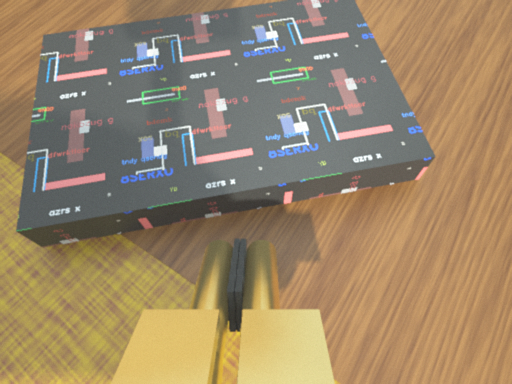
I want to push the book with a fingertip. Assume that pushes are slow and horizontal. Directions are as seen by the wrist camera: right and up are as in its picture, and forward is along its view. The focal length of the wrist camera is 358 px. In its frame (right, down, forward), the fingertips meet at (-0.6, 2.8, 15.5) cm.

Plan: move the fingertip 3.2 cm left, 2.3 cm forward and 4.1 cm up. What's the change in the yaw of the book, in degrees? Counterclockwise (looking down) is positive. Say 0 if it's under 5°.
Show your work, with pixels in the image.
The push goes from (241, 256) to (178, 164).
In the image, it goes mostly up.
The center of mass is at (217, 101).
The push's line passes left of the center of mass.
Pushing up, left of the center of mass, turns it clockwise.
Answer: -15
